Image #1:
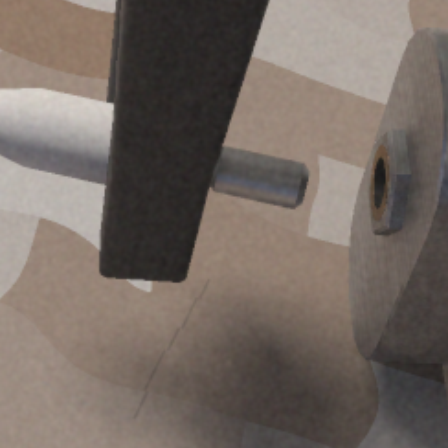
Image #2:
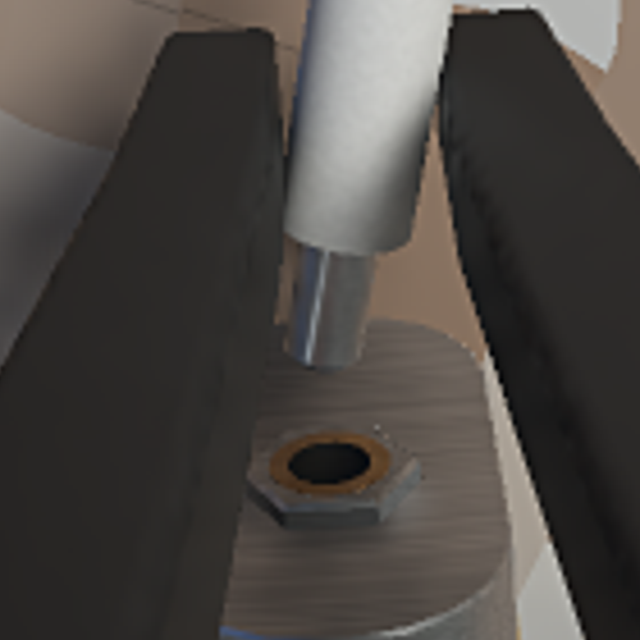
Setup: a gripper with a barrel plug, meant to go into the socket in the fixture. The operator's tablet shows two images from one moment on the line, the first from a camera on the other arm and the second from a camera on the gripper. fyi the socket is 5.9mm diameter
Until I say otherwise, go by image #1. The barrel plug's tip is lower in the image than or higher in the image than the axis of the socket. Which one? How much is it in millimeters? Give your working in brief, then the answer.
Leading end at [305, 187], socket at [379, 183]
Gap along the axis ≈ 8.2 mm
Pushed straight in, it lands at [377, 190]
Its miss has a component of 7.9 px toward the bottom of the picture
Scale that way ≈ 8.78 px/mm
Offset = 7.9 / 8.78 = 0.9 mm
=> lower, 0.9 mm
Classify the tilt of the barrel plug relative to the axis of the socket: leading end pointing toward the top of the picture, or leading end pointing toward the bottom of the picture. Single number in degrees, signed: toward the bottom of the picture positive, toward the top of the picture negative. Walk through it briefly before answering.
Leading end at [305, 187]
30 mm back along its center line: [54, 132]
If it were straight, that would be at [45, 176]
The difference has a component of 44.9 px toward the top of the picture
At about 8.63 px/mm, that's 44.9 / 8.63 = 5.2 mm
Its back end leans asin(5.2 / 30) = 10° that way, so its leading end points toward the bottom of the picture
=> 10
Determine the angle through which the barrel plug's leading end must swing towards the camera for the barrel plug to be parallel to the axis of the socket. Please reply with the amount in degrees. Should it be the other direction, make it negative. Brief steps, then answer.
If it were straight, the barrel plug would be seen about 80° from end-on
It's seen about 88° from end-on
Its back end leans 88 - 80 = 8° further from the camera, so its leading end points nearer to the camera
=> -8
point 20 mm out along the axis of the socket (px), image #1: [204, 175]
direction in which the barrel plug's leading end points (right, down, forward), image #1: [0.97, 0.23, -0.12]
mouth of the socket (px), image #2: [329, 463]
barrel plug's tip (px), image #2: [320, 358]
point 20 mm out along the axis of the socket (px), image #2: [308, 219]
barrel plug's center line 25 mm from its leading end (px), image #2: [374, 37]
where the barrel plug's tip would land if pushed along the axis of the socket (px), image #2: [328, 453]
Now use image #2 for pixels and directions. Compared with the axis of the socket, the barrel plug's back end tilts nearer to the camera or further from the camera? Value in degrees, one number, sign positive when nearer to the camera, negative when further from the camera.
1
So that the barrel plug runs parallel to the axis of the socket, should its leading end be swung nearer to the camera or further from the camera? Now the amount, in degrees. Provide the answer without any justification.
nearer, 1°
